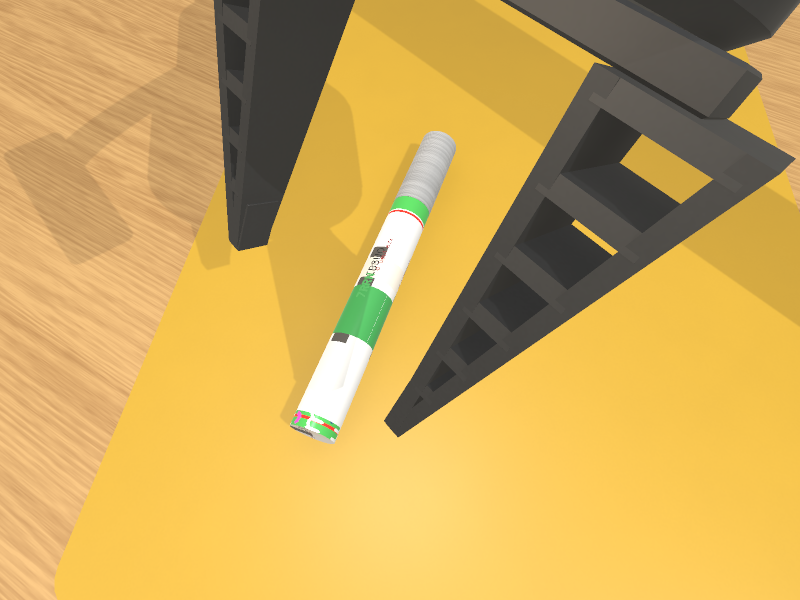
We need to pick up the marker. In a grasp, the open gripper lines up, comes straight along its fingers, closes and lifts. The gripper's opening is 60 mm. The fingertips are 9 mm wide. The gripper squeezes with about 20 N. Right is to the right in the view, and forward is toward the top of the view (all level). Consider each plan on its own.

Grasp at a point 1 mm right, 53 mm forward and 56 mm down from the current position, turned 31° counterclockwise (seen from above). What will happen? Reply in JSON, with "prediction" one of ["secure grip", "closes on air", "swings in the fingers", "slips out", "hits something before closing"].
{"prediction": "secure grip"}

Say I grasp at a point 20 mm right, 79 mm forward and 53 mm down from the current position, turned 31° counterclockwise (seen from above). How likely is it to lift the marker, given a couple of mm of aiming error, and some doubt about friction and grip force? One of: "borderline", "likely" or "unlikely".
likely

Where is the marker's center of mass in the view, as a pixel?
(386, 265)
